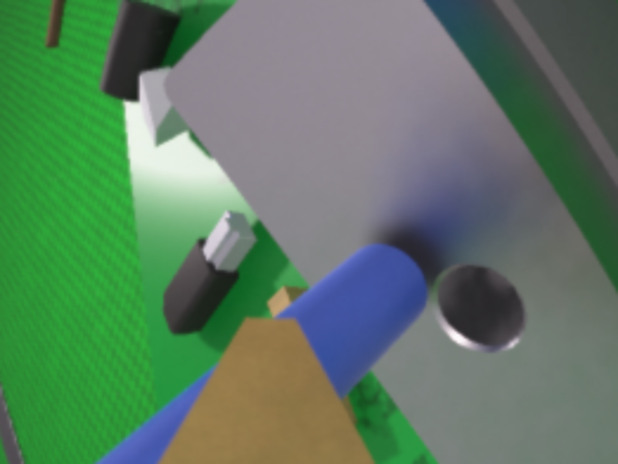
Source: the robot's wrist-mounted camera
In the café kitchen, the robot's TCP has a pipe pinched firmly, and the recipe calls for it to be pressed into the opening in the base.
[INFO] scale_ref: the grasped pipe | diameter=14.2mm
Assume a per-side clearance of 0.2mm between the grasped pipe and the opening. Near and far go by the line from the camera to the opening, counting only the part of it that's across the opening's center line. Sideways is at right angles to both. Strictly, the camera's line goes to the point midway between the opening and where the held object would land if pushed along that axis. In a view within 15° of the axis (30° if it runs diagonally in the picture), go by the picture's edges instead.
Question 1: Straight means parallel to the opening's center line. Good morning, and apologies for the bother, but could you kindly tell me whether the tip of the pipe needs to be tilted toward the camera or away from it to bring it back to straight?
Toward
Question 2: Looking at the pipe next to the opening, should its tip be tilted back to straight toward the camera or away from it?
Its tip should be tilted back toward the camera.
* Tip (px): (385, 286)
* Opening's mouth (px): (478, 309)
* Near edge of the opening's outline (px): (502, 281)
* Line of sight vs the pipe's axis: 37 degrees
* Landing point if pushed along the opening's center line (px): (397, 273)
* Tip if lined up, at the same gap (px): (467, 323)
